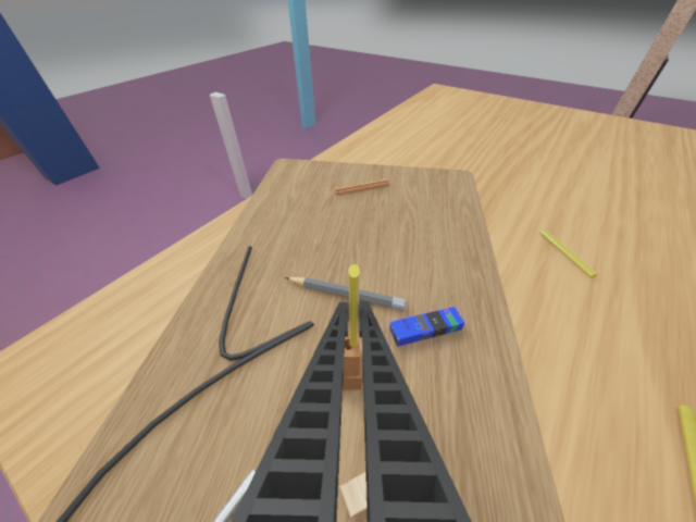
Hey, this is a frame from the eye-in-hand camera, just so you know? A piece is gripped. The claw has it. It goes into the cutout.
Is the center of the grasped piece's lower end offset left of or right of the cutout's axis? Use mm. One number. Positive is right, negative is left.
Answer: 3.0

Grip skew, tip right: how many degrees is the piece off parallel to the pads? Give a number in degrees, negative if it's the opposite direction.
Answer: 0

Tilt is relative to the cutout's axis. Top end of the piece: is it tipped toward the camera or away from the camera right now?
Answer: toward

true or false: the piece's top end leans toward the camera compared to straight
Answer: true

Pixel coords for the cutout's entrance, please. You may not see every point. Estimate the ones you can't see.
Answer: [348, 344]

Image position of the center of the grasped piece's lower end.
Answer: [353, 341]

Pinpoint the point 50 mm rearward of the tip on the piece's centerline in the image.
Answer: [353, 295]

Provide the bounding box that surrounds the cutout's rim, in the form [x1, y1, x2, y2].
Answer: [344, 338, 352, 350]

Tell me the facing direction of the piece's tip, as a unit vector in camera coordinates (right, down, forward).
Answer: [0.01, 0.68, 0.74]

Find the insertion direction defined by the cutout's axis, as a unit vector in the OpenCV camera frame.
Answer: [0.01, 0.70, 0.71]

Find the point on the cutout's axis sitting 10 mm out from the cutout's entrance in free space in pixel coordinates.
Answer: [348, 336]

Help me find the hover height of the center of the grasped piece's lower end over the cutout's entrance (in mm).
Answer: 3.4 mm

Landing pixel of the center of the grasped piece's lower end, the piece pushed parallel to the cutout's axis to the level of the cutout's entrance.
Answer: [353, 344]

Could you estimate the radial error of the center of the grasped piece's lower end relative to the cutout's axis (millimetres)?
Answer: 3.1 mm
